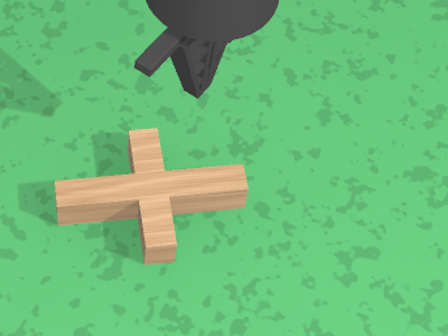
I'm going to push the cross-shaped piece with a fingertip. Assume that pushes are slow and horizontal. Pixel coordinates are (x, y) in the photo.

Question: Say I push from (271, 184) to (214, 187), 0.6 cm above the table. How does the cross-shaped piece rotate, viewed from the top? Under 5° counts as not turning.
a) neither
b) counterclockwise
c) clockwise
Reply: a
